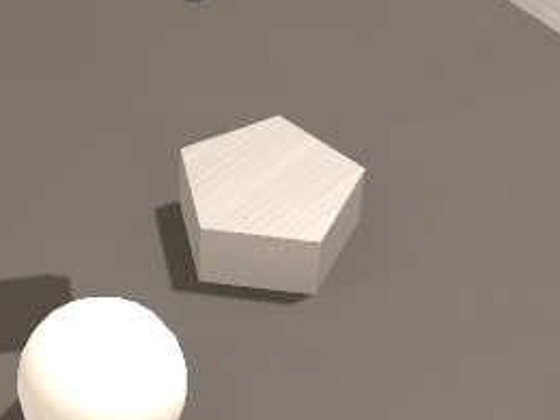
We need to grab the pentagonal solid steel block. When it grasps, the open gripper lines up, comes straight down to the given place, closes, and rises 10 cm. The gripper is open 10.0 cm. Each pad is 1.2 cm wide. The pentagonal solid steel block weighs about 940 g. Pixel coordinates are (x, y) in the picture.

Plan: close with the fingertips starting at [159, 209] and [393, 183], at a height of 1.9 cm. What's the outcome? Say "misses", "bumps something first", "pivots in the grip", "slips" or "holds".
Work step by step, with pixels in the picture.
Way in: clear.
The fingers overlap it by 1.1 cm from their tips.
Width at the pads: 7.3 cm
Once gripped, the pads press on it head-on.
Weight: about 940 g
Center of mass: [267, 205], 0.6 cm horizontally from the middle of where it's gripped
The pads can hold that.
Answer: holds
